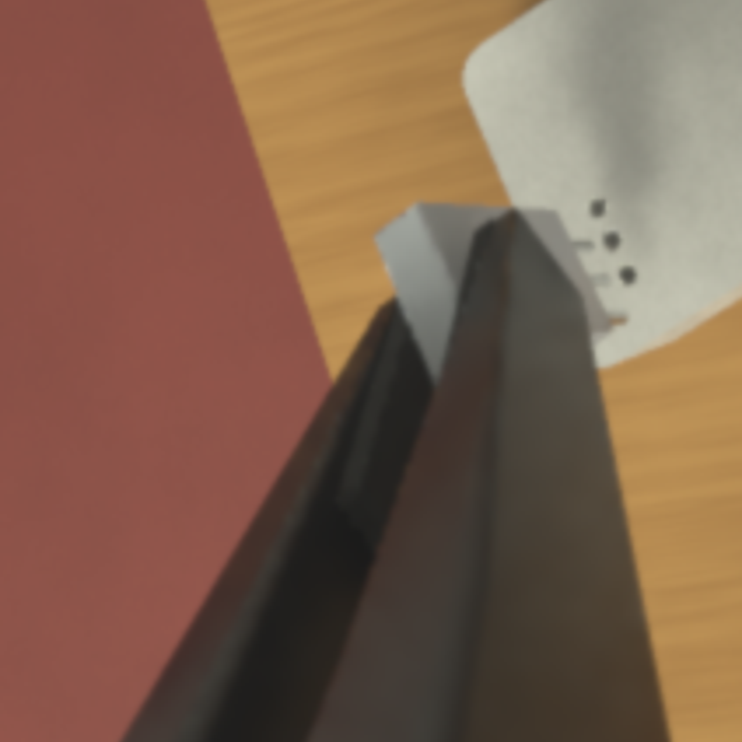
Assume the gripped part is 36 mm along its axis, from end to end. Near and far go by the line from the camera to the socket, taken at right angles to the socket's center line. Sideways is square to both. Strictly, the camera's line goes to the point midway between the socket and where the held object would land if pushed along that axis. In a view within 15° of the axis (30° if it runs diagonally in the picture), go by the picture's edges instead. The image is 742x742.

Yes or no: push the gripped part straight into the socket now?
No. Tilt the gripped part's back end 4 deg down in the image and 3 deg away from the camera, pivoting on its tip. Turn it 4 deg clockwise, as seen from its back end. Shift the gripped part 3.4 mm up in the image and 1.6 mm away from the camera. Then guide it straight in.
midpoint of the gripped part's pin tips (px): (604,281)
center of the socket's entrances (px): (611,240)
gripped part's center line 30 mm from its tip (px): (460,288)
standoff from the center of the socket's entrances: 6.8 mm
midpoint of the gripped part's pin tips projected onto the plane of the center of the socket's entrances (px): (632,273)
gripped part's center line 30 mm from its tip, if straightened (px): (448,323)
